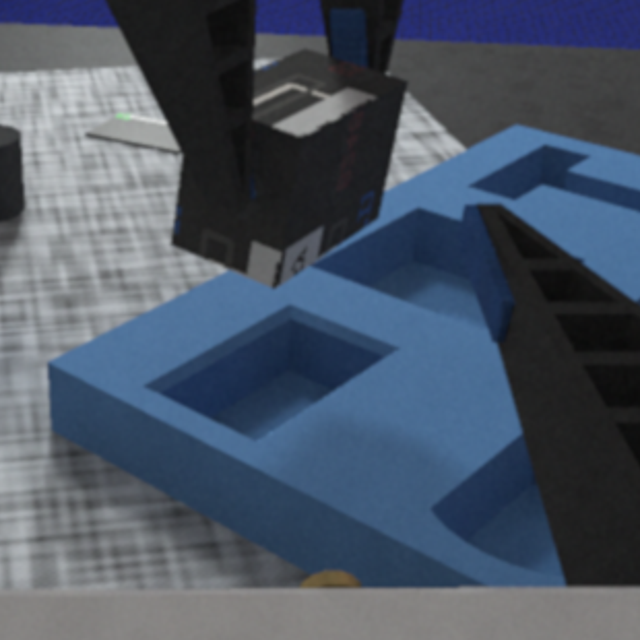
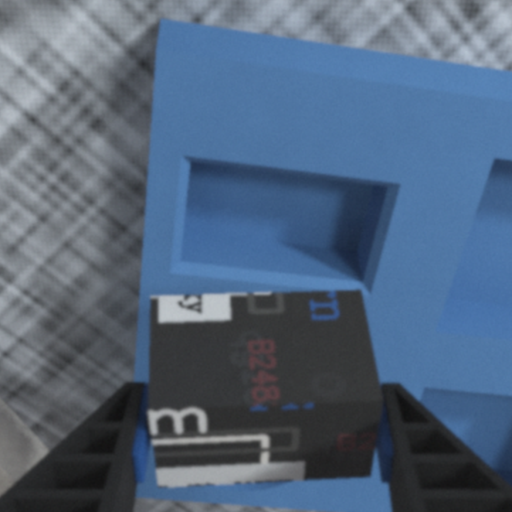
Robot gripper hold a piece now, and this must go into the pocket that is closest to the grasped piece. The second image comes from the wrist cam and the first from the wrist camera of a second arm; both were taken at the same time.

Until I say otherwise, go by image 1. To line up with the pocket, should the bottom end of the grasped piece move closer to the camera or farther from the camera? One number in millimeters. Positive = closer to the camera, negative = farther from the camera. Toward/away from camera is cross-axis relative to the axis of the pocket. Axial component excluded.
-6.7

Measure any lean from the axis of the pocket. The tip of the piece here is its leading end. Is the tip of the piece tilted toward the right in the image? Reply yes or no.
no

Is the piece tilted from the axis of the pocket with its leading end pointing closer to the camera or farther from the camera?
farther

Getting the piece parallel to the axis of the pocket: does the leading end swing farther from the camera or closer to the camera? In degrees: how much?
closer, 2°

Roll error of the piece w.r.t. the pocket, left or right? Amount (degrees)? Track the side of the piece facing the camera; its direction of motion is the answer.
right, 8°
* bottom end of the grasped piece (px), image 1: [278, 231]
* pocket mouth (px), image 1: [274, 366]
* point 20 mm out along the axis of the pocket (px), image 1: [278, 271]
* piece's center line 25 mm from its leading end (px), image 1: [302, 95]
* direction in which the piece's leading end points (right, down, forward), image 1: [-0.11, 0.87, 0.48]
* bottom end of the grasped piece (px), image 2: [256, 334]
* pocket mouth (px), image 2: [281, 229]
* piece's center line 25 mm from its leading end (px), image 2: [265, 439]
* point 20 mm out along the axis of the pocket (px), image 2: [286, 285]
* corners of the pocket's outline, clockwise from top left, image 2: [190, 165], [389, 191], [363, 287], [179, 266]
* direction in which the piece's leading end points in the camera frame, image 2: [-0.08, -0.77, 0.64]
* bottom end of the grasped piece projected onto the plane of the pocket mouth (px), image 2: [252, 243]
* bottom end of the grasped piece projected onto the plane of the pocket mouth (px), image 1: [273, 385]

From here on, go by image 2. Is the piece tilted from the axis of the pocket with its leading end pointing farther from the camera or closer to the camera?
closer

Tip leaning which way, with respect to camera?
Toward the camera.
